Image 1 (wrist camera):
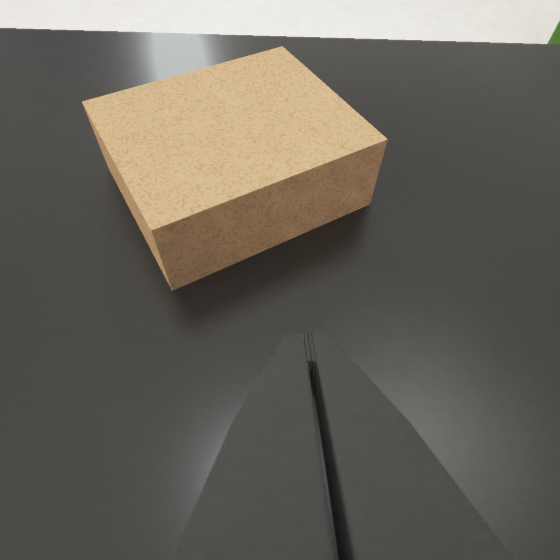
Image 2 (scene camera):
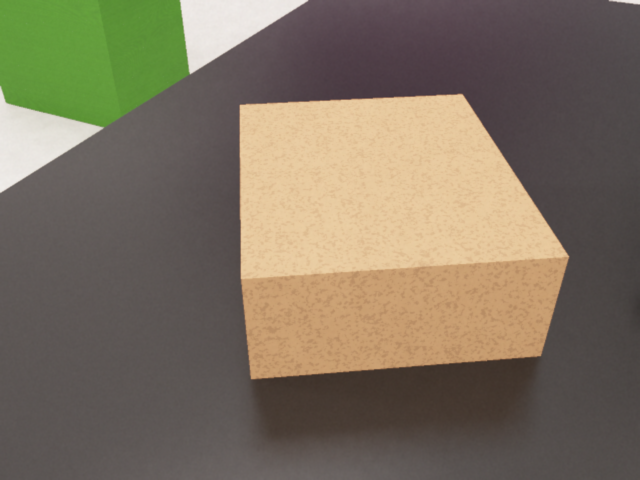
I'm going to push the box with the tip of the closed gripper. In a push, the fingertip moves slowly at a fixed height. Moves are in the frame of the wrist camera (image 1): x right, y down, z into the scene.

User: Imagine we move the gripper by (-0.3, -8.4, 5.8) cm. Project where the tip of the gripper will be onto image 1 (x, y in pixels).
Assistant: (293, 165)

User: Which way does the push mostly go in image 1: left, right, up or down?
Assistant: up

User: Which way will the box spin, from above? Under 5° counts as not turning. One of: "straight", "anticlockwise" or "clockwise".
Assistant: anticlockwise
